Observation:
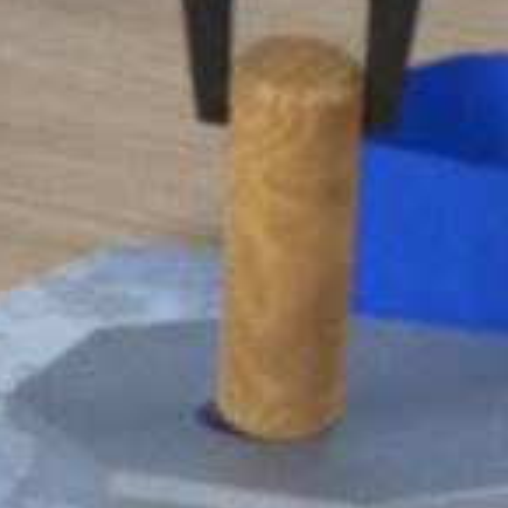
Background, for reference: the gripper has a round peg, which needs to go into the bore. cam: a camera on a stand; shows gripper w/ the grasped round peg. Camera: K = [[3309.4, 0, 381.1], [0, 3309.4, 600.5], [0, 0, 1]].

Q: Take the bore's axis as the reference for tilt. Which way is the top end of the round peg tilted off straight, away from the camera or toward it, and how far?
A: Toward the camera, 17 degrees
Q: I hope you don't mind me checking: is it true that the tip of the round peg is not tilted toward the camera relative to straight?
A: Yes
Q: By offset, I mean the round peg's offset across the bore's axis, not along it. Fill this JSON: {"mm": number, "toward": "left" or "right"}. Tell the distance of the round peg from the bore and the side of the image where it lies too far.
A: {"mm": 2, "toward": "right"}
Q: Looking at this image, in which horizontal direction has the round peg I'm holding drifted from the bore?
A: To the right.
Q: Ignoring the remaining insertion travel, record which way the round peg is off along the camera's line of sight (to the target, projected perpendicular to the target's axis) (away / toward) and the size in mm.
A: Toward, 5 mm
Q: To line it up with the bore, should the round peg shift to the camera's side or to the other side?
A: the other side
